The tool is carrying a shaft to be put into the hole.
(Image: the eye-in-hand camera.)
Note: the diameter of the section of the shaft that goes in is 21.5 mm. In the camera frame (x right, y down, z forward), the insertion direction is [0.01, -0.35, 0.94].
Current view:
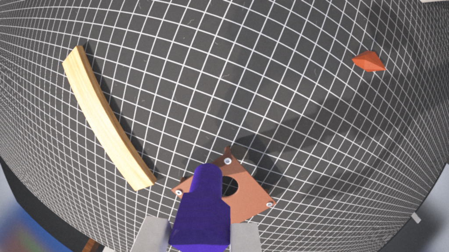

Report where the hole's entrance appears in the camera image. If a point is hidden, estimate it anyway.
(224, 187)

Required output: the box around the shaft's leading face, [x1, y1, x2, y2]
[194, 163, 222, 185]

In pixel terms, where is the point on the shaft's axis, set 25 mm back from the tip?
(204, 197)

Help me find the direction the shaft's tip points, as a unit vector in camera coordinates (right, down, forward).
[0.01, -0.35, 0.94]

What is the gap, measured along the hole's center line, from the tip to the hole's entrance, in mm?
10

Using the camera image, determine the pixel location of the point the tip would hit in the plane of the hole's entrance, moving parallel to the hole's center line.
(209, 167)

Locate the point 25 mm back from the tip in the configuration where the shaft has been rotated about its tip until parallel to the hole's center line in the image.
(204, 197)

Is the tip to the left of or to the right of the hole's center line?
left

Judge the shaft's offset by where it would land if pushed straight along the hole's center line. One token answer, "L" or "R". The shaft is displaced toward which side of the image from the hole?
L

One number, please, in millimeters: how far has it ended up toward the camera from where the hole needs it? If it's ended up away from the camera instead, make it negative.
+19 mm

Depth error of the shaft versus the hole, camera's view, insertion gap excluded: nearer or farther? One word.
nearer
